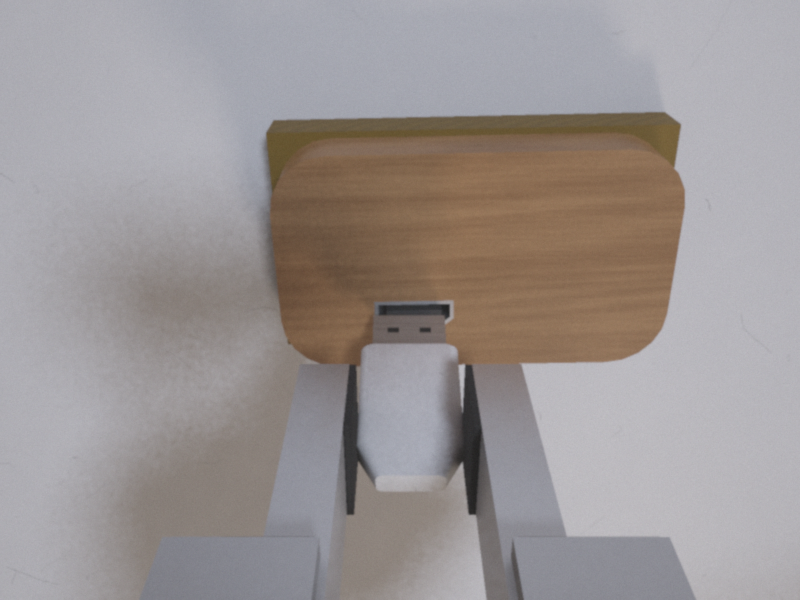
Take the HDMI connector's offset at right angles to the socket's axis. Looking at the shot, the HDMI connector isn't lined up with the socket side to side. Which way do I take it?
Right

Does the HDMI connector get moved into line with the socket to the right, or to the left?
right

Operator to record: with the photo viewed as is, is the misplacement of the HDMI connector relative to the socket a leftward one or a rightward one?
Leftward

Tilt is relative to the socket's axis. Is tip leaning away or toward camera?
toward

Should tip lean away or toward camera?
away
